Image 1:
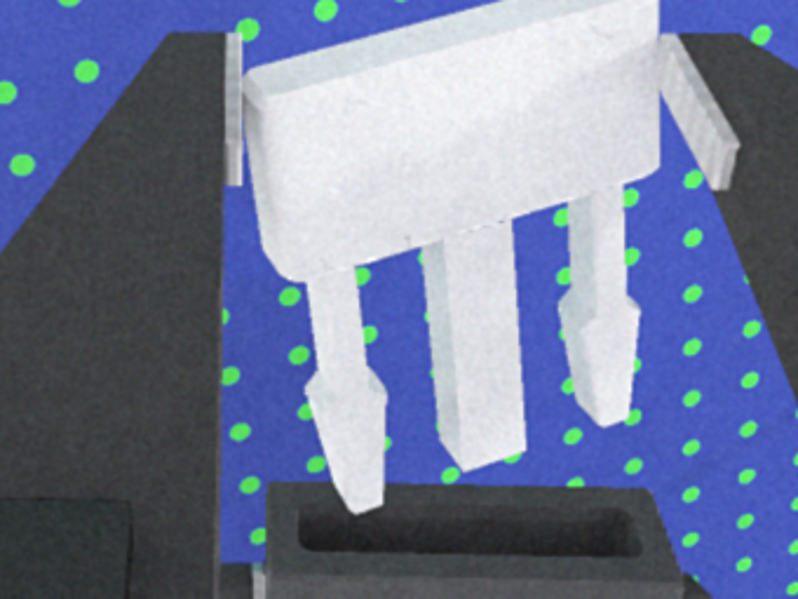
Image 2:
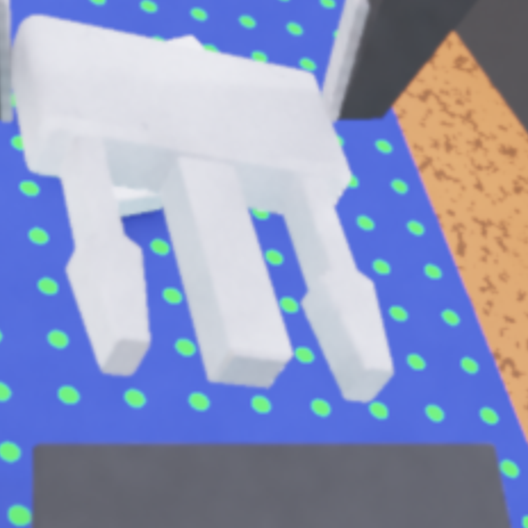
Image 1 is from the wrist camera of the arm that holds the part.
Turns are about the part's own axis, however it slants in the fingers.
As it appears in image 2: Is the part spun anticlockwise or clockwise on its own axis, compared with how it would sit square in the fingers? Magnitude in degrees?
Clockwise, 18.7°

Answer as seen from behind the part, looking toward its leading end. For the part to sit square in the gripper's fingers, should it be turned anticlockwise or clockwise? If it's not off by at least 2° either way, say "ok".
Clockwise

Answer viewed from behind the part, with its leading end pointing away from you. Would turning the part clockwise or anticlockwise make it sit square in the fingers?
Clockwise

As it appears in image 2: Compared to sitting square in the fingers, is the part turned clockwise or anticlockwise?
Clockwise
